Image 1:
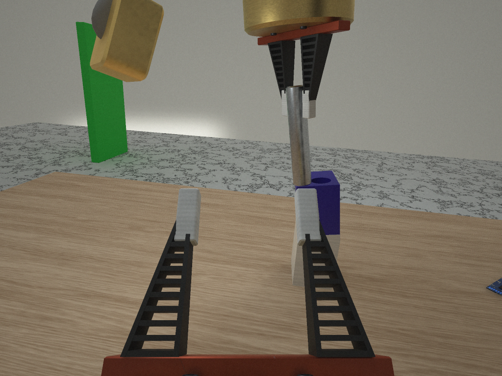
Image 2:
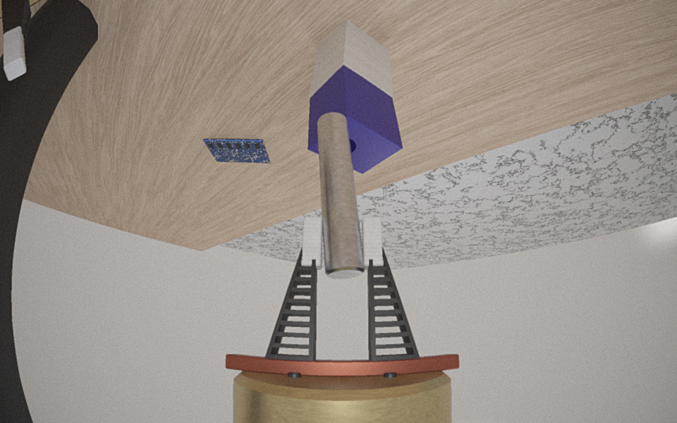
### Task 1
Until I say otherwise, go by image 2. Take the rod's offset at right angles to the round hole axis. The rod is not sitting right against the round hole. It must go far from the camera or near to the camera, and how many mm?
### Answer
Far from the camera, by 28.3 mm.
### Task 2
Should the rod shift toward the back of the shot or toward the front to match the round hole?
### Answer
Toward the back
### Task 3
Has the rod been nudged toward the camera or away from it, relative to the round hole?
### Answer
Toward it
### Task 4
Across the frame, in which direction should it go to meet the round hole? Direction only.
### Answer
right
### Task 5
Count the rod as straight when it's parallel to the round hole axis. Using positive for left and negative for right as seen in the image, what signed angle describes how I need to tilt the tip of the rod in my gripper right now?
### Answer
-2°
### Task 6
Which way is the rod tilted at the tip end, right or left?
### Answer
Left
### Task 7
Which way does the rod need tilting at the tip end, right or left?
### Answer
Right
